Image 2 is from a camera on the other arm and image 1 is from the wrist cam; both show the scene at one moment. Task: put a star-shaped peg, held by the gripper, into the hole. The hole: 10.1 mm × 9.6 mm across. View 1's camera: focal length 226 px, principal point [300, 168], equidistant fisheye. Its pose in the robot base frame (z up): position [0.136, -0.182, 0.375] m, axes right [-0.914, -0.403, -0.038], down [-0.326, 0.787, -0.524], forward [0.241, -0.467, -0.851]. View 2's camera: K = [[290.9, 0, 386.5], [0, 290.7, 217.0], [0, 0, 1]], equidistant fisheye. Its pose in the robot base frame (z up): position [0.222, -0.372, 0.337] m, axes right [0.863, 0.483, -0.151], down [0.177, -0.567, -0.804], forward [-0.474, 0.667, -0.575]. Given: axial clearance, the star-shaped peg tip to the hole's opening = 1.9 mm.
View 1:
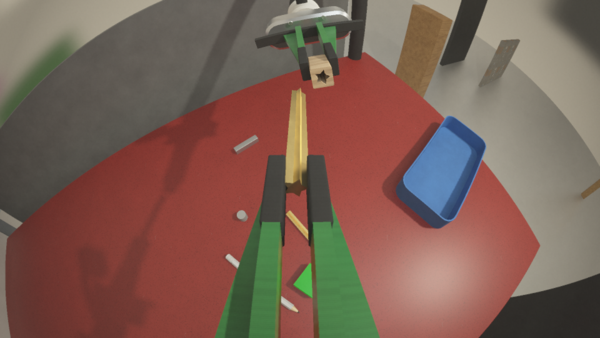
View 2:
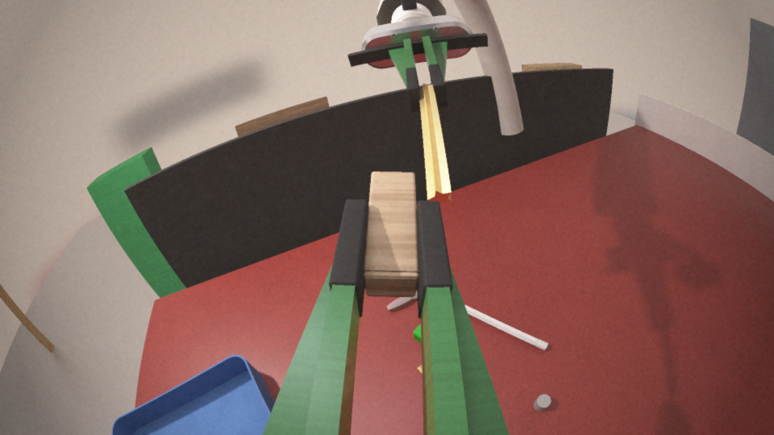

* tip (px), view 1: [298, 94]
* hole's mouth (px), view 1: [322, 77]
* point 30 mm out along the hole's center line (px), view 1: [327, 95]
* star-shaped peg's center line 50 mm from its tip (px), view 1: [296, 134]
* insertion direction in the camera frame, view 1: [-0.01, -0.66, 0.75]
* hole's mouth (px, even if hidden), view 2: [392, 186]
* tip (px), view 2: [440, 198]
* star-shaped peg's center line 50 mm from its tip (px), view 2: [431, 121]
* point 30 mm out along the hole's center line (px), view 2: [393, 134]
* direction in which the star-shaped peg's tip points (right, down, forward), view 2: [-0.04, 0.80, -0.60]
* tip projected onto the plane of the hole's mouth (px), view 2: [441, 202]
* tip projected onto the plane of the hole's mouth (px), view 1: [298, 93]
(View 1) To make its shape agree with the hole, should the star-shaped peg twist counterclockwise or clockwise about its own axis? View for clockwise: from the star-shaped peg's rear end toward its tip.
counterclockwise
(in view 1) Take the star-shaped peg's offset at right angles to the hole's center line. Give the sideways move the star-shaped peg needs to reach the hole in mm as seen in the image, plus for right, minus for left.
+17.3 mm
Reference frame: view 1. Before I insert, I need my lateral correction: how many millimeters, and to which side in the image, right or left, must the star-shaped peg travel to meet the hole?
17.3 mm, right
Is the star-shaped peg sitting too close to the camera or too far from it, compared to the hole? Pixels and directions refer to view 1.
Too far
